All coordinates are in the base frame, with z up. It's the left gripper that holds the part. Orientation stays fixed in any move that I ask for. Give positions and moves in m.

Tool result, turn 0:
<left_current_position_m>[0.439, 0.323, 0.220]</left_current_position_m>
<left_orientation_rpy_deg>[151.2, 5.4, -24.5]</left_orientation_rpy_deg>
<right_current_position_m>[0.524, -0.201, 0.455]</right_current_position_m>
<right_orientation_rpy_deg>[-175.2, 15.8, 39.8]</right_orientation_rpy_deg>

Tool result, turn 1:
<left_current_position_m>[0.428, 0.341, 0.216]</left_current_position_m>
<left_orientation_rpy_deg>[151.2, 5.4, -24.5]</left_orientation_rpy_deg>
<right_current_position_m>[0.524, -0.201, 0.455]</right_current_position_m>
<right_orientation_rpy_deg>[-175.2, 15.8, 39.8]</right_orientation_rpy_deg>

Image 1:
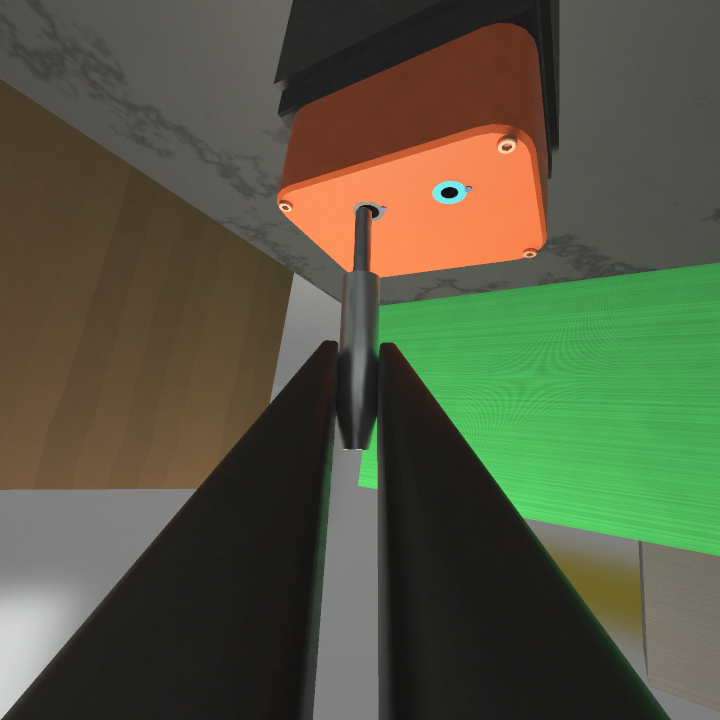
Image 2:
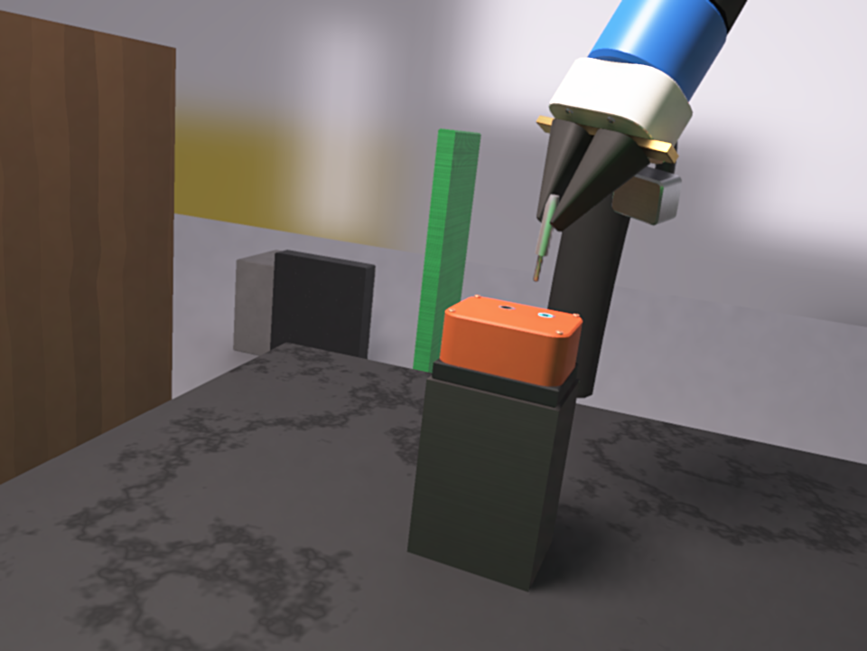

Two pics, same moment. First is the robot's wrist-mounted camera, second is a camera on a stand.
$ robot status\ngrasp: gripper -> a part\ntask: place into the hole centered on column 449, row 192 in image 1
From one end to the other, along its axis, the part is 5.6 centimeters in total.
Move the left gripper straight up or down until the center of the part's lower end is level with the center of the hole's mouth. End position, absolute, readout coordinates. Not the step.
[0.428, 0.341, 0.200]
